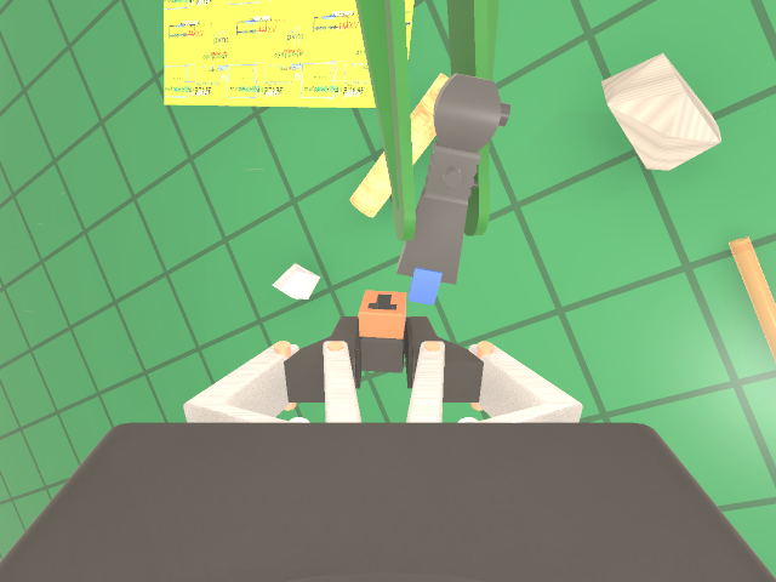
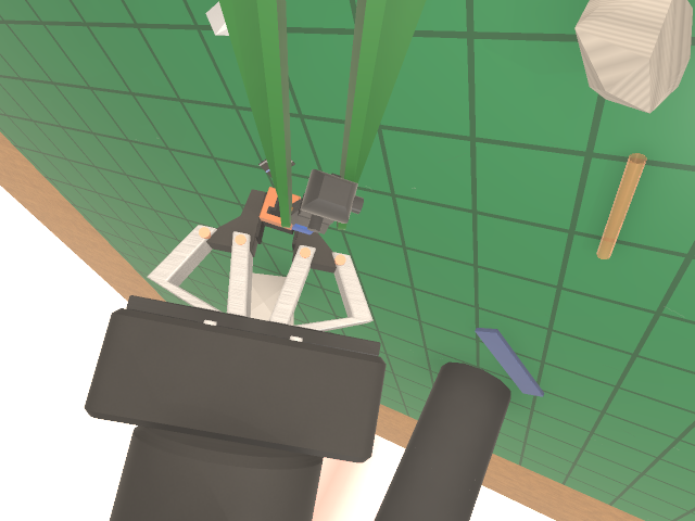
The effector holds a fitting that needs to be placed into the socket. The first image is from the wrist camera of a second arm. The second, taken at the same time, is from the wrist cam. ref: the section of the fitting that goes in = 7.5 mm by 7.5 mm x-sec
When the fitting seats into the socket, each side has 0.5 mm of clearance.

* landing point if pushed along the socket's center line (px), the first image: (419, 312)
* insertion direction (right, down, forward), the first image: [0.01, 0.86, 0.51]
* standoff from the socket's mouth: 5.0 mm
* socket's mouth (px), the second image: (279, 206)
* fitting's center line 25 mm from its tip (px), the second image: (313, 212)
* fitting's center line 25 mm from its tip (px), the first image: (440, 216)
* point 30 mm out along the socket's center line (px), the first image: (382, 208)
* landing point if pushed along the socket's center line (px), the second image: (303, 225)
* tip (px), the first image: (420, 297)
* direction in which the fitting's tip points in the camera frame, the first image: [-0.17, 0.86, 0.49]
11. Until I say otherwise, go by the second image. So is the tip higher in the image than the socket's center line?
no
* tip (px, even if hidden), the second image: (302, 223)
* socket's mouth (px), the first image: (383, 301)
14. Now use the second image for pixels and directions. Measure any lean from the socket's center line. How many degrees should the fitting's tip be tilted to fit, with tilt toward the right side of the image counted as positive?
10°
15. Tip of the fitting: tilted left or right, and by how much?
Left by 10°
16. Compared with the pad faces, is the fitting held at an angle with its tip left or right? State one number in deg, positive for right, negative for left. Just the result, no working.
-10
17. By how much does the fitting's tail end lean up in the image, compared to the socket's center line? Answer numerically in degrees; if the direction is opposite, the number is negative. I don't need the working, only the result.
-1
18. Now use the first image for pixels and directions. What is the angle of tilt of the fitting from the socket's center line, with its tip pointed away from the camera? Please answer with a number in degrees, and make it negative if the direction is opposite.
-2
